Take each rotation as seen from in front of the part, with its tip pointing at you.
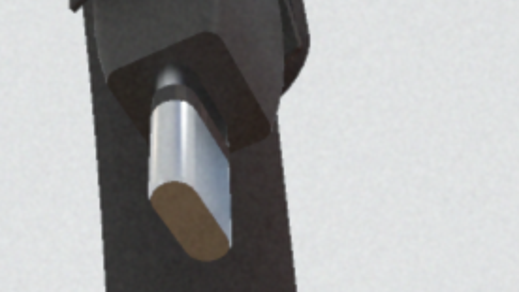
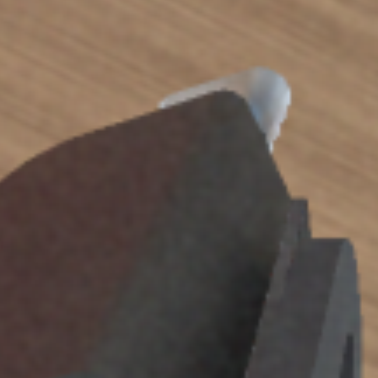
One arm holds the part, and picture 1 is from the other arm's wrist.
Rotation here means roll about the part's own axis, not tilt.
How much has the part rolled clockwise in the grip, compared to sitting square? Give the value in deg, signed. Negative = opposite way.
19

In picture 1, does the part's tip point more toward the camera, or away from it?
Toward
